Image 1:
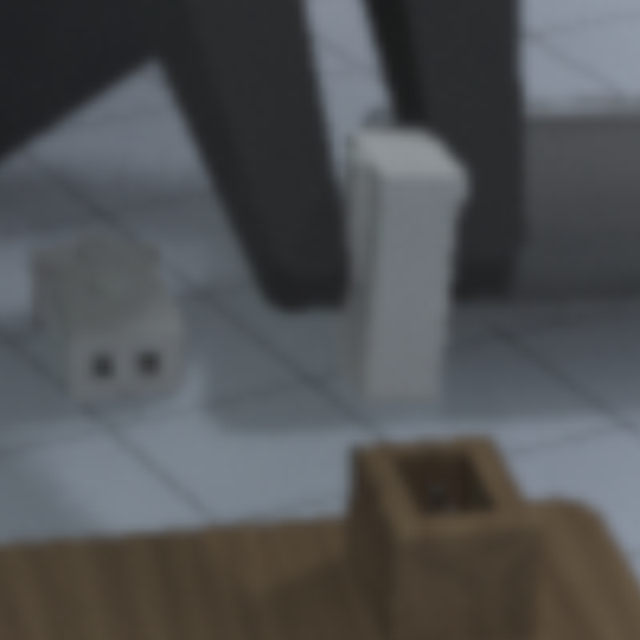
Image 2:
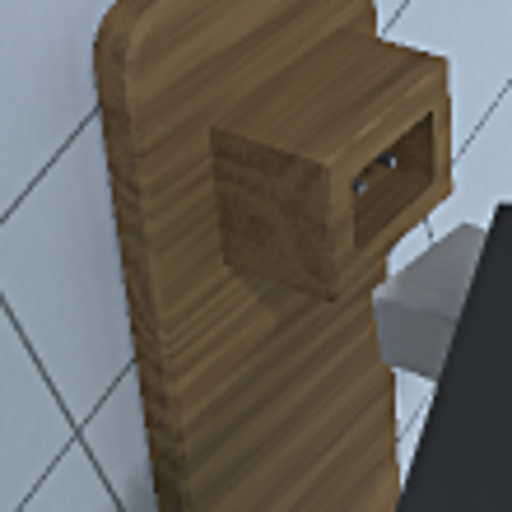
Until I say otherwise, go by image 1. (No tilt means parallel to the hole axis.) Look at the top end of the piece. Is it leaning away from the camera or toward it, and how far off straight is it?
Away from the camera, 7.1 degrees
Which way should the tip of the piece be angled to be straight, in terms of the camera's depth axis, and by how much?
Away from the camera, 7.1°
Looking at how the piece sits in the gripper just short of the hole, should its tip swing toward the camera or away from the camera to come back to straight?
Its tip should swing 7.1° away from the camera.
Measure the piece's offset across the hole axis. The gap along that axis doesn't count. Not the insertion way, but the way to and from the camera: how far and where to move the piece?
5.4 mm closer to the camera
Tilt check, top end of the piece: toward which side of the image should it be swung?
Left
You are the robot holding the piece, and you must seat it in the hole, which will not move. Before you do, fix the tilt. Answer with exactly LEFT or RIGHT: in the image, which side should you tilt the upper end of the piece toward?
LEFT
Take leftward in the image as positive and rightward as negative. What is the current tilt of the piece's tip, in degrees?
2.9°
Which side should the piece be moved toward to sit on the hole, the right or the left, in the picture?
right
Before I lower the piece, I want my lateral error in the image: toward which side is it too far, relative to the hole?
The left.
